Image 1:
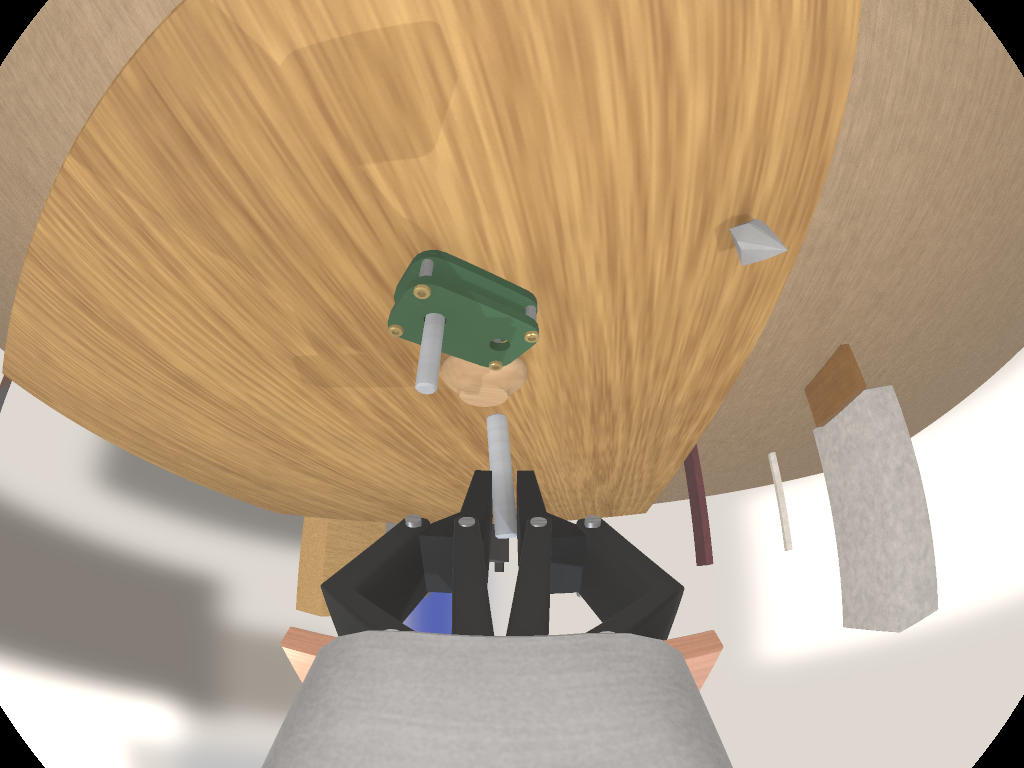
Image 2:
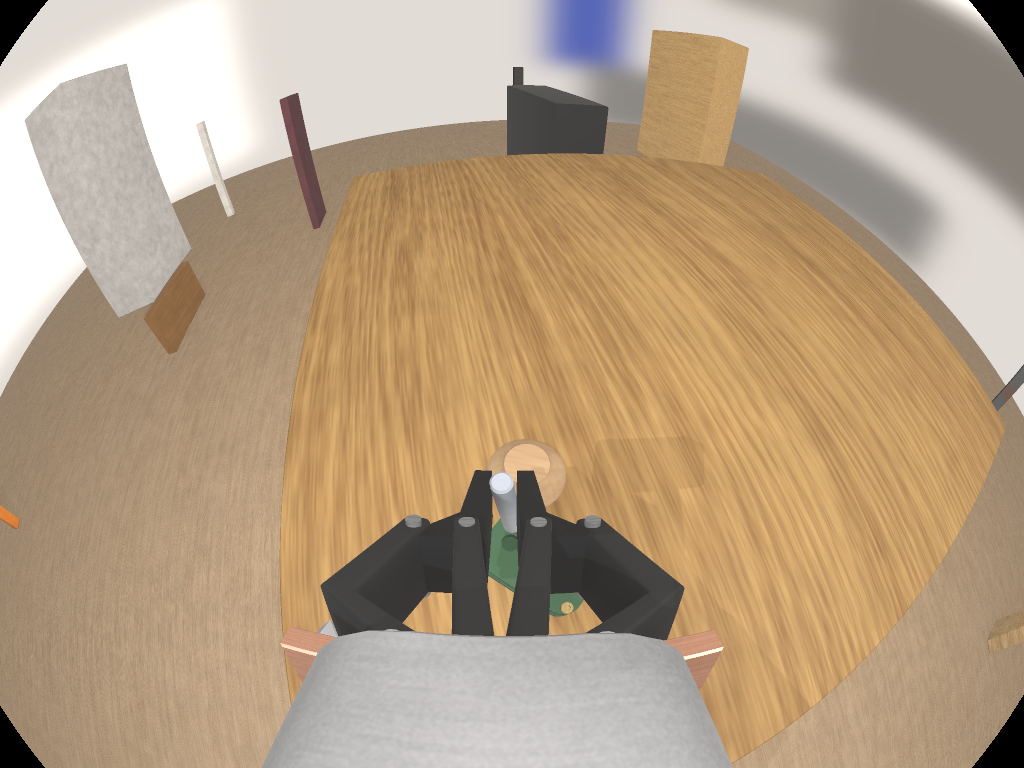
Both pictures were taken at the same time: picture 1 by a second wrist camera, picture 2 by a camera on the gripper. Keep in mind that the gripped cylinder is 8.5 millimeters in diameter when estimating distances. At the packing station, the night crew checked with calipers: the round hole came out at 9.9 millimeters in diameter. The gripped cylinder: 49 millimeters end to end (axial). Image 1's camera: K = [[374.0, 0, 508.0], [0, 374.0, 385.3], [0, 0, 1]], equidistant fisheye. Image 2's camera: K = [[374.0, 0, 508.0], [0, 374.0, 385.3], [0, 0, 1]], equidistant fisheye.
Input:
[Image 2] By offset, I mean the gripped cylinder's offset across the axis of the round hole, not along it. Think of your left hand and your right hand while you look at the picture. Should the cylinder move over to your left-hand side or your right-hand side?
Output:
It should move over to the left-hand side.

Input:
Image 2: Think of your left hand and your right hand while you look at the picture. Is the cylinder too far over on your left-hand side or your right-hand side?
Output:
It's too far over on the right-hand side.

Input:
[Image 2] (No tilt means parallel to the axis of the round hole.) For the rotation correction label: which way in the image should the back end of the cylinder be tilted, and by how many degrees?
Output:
Right, 5°
